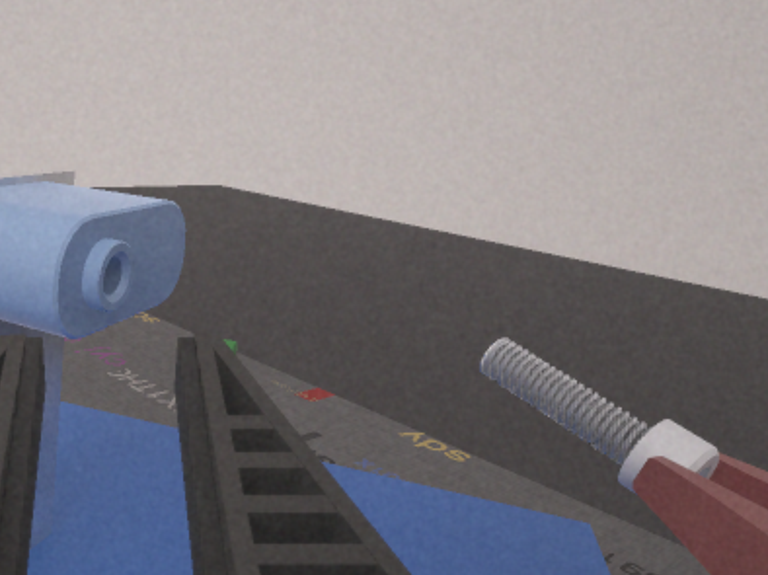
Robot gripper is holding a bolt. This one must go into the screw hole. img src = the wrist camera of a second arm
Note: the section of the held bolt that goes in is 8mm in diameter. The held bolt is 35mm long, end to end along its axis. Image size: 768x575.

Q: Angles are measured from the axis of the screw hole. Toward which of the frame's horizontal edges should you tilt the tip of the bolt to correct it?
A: Toward the bottom edge
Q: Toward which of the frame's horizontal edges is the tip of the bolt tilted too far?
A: Toward the top edge
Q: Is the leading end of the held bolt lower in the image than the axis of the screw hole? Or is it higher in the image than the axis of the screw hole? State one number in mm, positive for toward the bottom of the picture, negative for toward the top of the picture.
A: -1
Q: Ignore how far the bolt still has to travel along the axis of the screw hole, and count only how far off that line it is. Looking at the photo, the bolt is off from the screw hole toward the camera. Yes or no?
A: No
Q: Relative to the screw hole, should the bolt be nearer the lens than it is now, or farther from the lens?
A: Nearer
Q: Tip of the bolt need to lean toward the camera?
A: Yes
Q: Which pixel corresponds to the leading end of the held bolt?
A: [494, 355]
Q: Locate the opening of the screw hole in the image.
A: [117, 277]
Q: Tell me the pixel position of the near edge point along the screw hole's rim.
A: [107, 275]
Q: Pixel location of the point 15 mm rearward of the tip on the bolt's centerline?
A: [571, 405]
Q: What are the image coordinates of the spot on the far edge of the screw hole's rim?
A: [126, 279]
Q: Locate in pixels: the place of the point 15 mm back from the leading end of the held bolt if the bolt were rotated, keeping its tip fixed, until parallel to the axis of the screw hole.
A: [589, 375]
